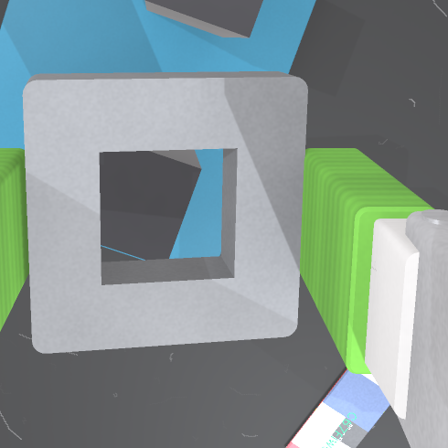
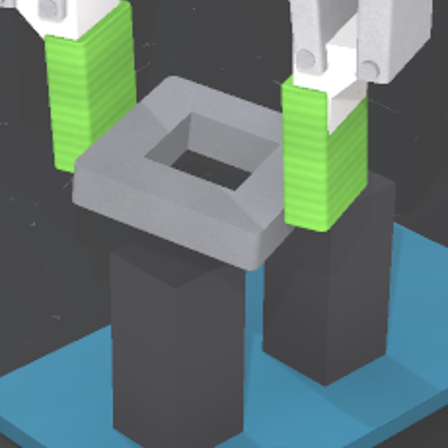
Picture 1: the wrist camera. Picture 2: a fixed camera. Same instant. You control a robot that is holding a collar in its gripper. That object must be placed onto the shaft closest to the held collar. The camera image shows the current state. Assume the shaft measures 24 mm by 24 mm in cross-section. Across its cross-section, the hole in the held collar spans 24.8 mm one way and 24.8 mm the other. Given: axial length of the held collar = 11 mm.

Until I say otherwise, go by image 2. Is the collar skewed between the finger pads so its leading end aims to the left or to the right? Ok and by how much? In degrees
Left, 8°
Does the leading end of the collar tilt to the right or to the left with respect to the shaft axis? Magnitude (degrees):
Left, 5°
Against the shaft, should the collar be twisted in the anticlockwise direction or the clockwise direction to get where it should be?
clockwise
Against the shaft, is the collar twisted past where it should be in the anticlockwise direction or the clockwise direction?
anticlockwise
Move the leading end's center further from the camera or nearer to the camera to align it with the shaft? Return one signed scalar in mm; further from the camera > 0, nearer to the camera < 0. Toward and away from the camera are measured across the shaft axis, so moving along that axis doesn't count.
-1
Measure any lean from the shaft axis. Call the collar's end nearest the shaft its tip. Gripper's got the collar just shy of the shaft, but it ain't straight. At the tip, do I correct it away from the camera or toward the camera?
Toward
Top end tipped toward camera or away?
toward
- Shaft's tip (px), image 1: (133, 201)
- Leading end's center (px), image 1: (160, 199)
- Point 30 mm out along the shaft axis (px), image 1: (128, 242)
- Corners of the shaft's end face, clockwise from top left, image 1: (99, 134), (201, 168), (166, 266), (65, 233)
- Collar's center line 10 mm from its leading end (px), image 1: (168, 215)
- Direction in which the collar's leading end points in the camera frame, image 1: [-0.14, -0.19, 0.97]
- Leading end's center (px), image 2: (208, 188)
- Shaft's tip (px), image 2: (177, 253)
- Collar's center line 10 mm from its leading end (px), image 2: (212, 154)
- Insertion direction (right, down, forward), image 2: [0.02, 0.86, 0.51]
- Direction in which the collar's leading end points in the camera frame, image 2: [-0.07, 0.80, 0.59]
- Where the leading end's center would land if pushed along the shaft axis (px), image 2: (207, 250)
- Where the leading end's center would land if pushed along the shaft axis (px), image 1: (159, 180)
